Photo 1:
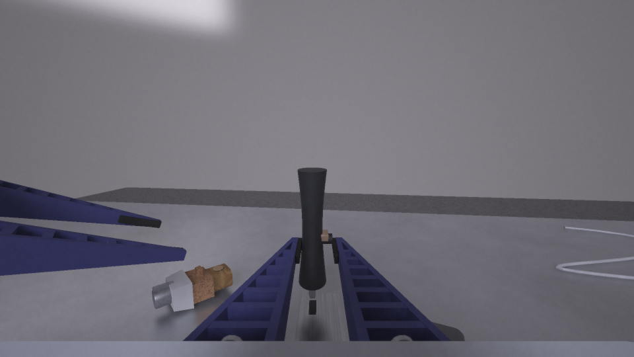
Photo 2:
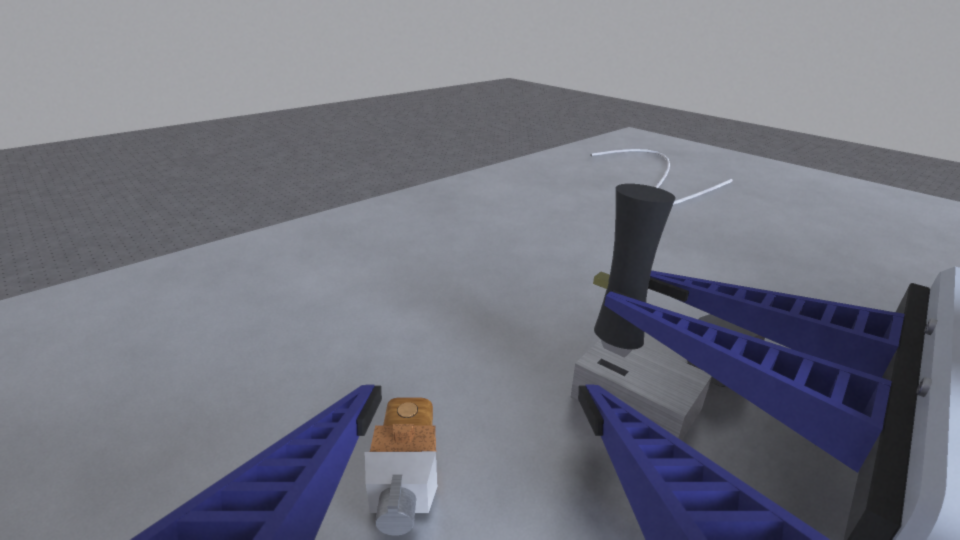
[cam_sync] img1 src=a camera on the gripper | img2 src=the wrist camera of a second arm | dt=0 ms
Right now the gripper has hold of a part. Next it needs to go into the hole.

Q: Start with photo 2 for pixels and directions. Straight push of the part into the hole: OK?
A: Yes. It's lined up and straight, so slide it straight in.
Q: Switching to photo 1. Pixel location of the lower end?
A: (312, 293)
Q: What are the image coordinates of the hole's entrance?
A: (312, 307)
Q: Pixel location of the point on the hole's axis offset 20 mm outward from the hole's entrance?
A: (312, 273)
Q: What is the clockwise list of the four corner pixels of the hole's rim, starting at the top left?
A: (309, 300), (316, 300), (316, 314), (308, 314)
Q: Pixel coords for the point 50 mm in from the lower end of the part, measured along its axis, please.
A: (312, 204)
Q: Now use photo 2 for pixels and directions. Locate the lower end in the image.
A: (615, 351)
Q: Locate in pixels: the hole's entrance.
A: (612, 367)
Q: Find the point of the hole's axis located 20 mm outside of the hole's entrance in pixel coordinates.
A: (619, 327)
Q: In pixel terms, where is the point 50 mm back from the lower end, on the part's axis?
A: (636, 240)
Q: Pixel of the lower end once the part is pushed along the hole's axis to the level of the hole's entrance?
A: (612, 367)
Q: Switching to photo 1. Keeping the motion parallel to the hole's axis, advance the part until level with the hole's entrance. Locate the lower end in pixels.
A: (312, 307)
